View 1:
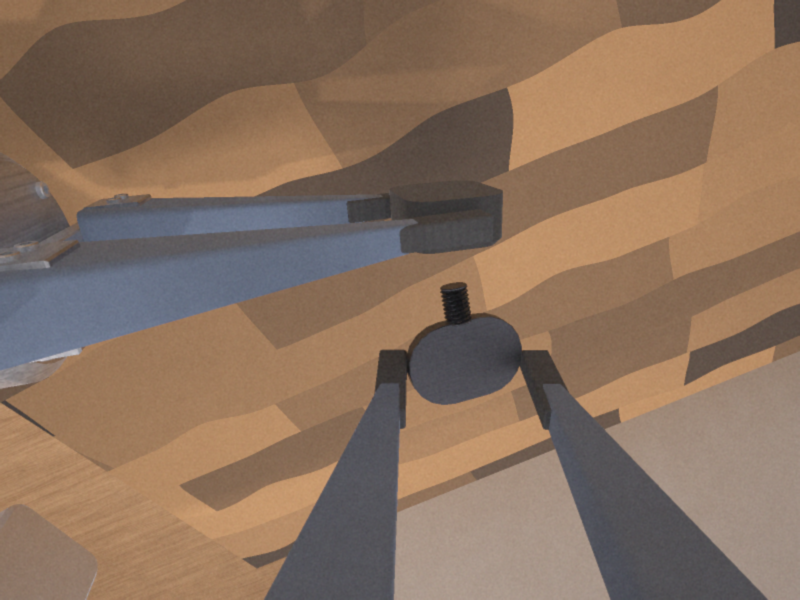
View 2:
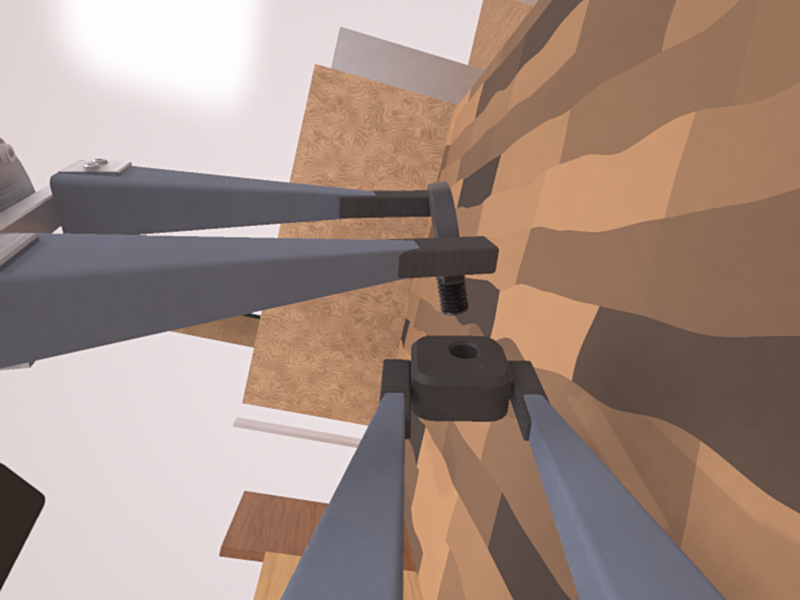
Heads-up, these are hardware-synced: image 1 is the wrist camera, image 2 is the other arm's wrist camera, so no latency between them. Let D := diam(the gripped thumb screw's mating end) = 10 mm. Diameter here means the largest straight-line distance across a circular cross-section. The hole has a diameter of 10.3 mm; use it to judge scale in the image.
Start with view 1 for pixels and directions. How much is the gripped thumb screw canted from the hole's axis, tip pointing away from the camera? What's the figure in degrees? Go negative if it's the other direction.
7

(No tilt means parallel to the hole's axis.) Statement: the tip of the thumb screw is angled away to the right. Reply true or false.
false

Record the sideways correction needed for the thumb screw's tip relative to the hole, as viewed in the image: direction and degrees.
Right, 8°

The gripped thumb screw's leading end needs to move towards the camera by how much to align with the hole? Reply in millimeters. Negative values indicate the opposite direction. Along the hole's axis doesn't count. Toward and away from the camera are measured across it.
-4.5

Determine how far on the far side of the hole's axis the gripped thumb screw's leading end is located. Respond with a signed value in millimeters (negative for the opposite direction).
-4.5
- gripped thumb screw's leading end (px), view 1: [453, 285]
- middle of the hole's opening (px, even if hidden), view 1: [451, 236]
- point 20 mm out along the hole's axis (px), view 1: [452, 289]
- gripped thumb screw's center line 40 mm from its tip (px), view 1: [469, 388]
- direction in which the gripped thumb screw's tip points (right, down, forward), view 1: [-0.18, -0.96, -0.24]
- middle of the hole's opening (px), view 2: [464, 349]
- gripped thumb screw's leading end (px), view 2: [455, 310]
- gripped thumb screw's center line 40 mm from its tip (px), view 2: [439, 194]
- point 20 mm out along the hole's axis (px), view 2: [467, 300]
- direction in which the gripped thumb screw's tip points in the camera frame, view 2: [0.16, 0.93, 0.33]
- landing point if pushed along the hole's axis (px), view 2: [452, 351]
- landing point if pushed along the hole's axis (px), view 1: [452, 239]

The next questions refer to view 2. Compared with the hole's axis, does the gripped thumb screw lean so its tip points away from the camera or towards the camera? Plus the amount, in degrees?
towards, 4°

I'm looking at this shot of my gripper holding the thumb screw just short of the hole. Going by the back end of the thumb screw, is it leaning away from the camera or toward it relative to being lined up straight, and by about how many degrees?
Away from the camera, 4°
